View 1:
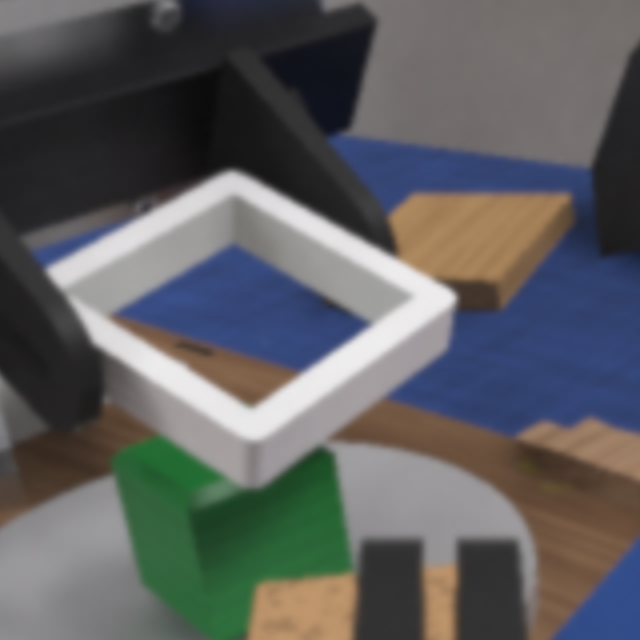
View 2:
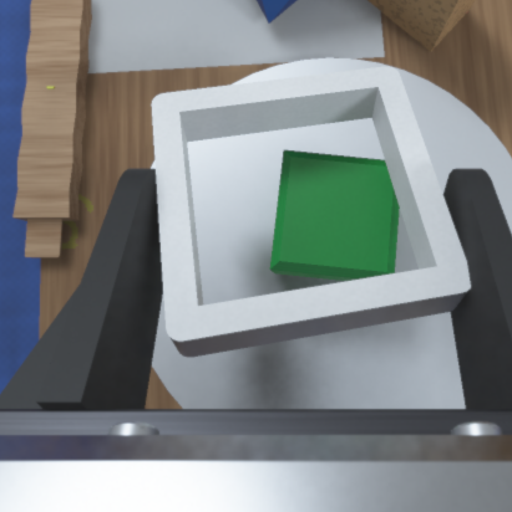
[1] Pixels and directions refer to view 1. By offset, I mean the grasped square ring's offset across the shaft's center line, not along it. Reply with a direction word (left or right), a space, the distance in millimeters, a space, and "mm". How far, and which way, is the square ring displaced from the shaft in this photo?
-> right 6 mm
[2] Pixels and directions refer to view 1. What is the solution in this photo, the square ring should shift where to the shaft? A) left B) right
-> A
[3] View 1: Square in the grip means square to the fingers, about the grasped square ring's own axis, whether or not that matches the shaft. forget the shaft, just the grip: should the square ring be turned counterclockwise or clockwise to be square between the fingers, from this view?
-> clockwise
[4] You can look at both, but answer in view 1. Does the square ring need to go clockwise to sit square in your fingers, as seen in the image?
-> Yes
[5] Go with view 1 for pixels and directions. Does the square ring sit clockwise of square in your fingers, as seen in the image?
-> No
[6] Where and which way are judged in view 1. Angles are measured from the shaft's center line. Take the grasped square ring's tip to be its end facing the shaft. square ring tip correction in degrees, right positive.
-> 9
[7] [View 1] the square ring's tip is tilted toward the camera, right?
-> no
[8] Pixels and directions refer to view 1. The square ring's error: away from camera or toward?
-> Away from the camera.
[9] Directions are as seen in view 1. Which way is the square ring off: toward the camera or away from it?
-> Away from the camera, 5 mm.
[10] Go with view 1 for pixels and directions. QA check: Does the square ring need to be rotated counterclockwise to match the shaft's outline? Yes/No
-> No
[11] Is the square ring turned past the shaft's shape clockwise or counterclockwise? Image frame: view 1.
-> counterclockwise
